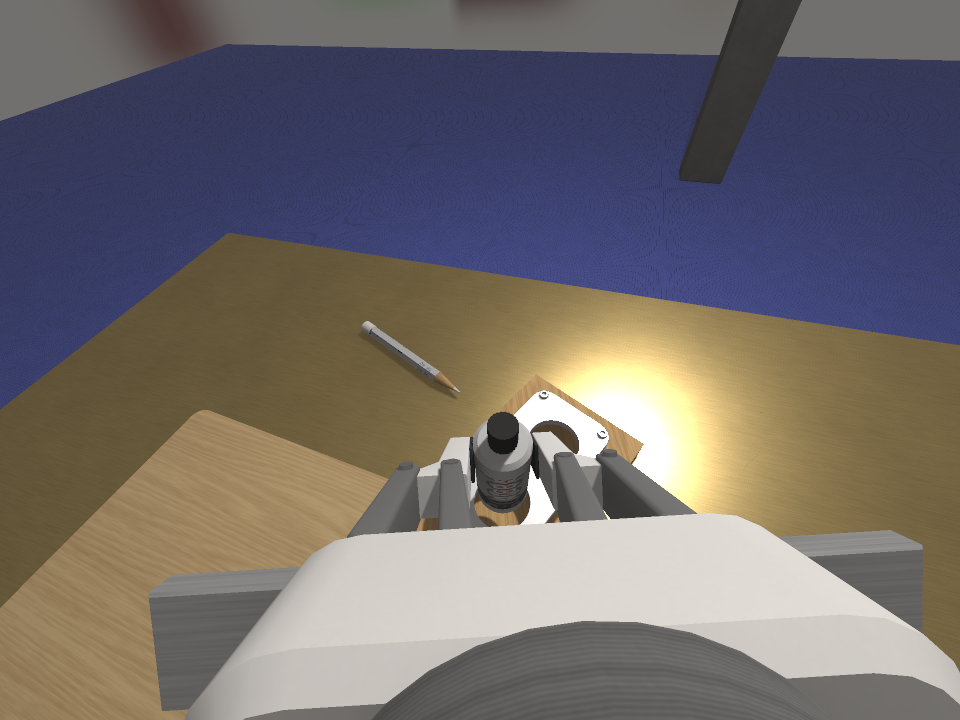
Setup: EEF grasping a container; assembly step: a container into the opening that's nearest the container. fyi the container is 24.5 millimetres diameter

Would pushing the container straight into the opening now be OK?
Yes. It's lined up and straight, so guide it straight in.
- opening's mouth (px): (502, 500)
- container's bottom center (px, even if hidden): (502, 489)
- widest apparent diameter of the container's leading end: 41 px
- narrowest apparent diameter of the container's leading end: 39 px
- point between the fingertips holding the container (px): (501, 450)
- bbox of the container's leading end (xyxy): [482, 470, 522, 510]
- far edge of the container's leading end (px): (502, 470)
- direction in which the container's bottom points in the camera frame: [0.04, 0.64, 0.76]
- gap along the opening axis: 12 mm
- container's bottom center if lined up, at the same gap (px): (502, 492)
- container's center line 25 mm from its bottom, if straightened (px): (502, 468)
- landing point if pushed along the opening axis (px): (502, 498)
